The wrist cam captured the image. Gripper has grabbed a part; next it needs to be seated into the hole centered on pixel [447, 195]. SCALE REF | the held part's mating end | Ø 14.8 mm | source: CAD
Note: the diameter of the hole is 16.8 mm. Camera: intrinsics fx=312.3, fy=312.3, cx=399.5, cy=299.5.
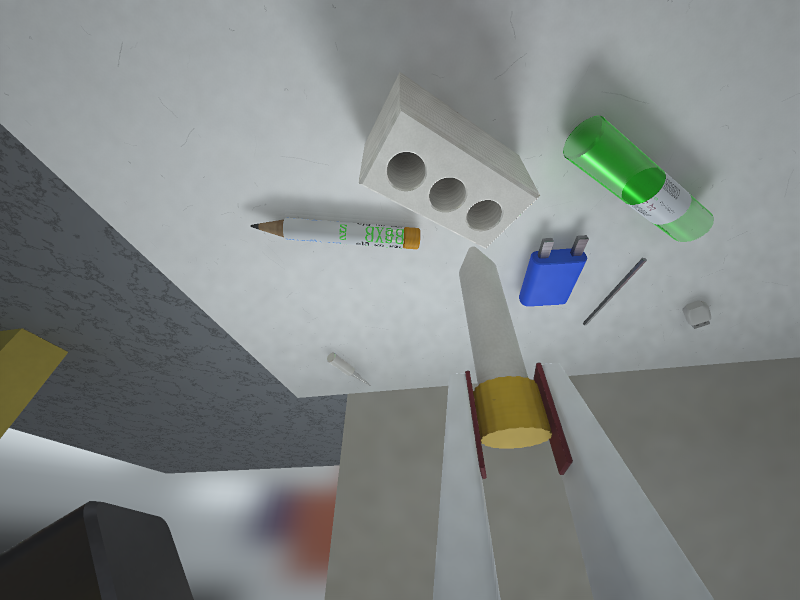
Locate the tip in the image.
[472, 249]
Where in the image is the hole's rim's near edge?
[443, 179]
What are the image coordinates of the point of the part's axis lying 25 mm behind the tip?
[482, 293]
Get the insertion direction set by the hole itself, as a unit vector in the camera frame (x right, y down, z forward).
[0.00, -0.76, 0.65]
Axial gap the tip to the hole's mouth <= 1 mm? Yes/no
No
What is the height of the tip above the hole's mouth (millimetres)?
27
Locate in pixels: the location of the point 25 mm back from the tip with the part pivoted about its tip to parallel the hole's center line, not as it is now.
[482, 293]
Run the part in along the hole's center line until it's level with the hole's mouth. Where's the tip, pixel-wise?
[464, 212]
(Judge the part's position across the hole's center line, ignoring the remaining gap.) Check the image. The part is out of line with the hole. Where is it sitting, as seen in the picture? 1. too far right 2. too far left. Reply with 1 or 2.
1
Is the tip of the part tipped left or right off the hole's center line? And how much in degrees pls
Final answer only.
0.0°
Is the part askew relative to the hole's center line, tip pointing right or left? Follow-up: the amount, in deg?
0.0°
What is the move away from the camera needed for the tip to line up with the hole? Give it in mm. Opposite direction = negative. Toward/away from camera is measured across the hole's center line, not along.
-12
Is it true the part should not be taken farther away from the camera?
Yes
